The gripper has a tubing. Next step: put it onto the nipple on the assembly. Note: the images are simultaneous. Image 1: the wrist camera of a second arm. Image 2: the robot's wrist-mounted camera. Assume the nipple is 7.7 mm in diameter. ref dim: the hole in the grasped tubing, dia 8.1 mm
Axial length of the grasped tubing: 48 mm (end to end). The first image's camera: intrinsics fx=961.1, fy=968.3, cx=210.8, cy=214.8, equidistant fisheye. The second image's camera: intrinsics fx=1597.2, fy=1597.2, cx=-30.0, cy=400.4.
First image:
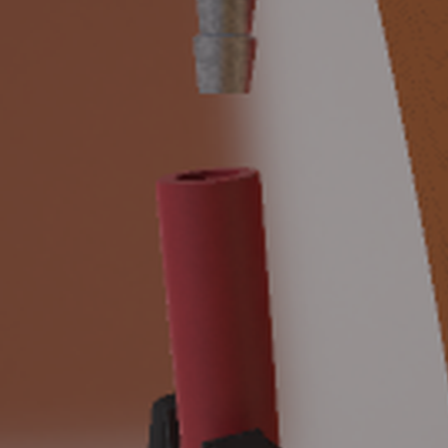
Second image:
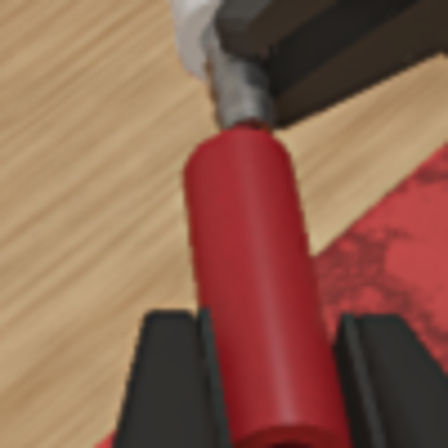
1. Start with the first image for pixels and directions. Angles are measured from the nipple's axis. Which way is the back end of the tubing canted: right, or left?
It's canted right.
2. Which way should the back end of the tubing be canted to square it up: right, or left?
It should be canted left.
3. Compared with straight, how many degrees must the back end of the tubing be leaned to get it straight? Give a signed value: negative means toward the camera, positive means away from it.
-2°
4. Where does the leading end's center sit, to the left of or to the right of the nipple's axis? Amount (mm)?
Left, 1.8 mm
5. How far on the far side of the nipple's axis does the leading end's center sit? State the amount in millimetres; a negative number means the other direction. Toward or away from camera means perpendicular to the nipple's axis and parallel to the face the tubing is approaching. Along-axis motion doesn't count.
2.1
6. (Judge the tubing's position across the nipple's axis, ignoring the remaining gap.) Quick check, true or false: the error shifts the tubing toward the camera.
False
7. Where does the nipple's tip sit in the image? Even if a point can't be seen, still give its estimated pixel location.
(224, 93)
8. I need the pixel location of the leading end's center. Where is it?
(207, 174)
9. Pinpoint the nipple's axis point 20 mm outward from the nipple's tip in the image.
(220, 259)
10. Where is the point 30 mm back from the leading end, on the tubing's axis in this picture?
(227, 406)
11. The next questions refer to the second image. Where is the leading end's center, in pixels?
(237, 173)
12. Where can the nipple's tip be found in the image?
(249, 139)
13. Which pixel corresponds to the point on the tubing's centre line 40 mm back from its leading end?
(276, 413)
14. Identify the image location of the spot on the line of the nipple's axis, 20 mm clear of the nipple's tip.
(268, 225)
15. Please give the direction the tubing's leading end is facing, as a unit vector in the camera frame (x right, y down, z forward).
[0.02, -0.69, 0.72]
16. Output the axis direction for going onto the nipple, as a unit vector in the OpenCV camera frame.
[0.03, -0.61, 0.79]
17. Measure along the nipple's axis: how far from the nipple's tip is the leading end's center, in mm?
10.0 mm
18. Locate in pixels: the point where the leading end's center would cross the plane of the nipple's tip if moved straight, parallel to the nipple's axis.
(229, 132)
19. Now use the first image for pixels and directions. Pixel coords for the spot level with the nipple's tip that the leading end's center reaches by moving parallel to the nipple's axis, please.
(209, 92)
